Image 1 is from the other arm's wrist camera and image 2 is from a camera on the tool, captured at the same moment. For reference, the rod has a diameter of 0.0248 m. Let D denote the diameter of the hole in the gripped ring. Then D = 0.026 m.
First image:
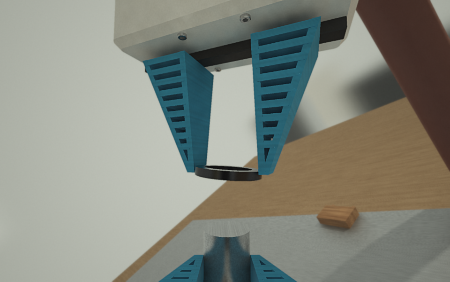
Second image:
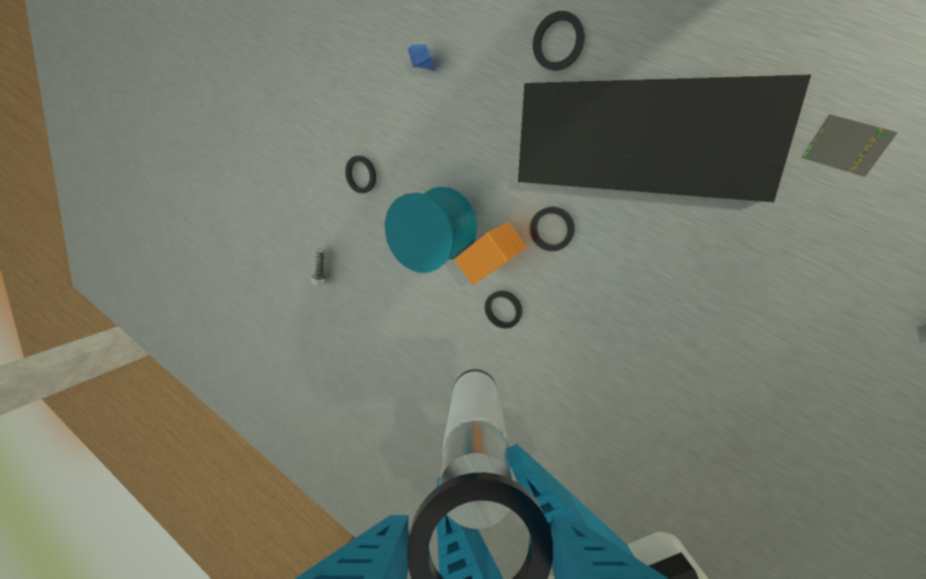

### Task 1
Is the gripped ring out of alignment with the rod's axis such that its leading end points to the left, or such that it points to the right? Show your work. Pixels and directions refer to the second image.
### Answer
Leading end at (479, 541)
10 mm back along its center line: (482, 568)
If it were straight, that would be at (479, 568)
The difference has a component of 3.0 px to the right
At about 4.26 px/mm, that's 3.0 / 4.26 = 0.7 mm
Its tail end leans asin(0.7 / 10) = 4° that way, so its leading end points to the left
Final answer: left
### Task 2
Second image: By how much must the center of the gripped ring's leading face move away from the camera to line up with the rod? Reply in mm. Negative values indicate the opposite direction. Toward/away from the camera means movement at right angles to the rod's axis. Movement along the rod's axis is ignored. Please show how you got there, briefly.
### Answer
The second image: leading end at (479, 541), rod at (476, 490)
The first image: leading end at (228, 176), rod at (226, 228)
Let g be the gap along the axis, d the offset away from the second image's camera, and s the offset to the right in the second image
s ≈ 0.6 mm
In the second image it looks 11.8 mm out along the axis: 0.45 g + 0.89 d = 11.8
In the first image it looks 26.2 mm out along the axis: 0.95 g - 0.3 d - 0.12 s = 26.2
Solving: g = 27.5 mm, d = -0.6 mm
Final answer: 0.6
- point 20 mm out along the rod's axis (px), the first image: (226, 190)
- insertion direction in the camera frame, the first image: [0.00, 1.00, -0.08]
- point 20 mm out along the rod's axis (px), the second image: (476, 527)
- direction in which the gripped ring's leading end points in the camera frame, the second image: [-0.04, -0.01, 1.00]
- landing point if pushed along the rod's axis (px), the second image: (478, 488)
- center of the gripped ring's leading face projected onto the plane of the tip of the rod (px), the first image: (228, 227)
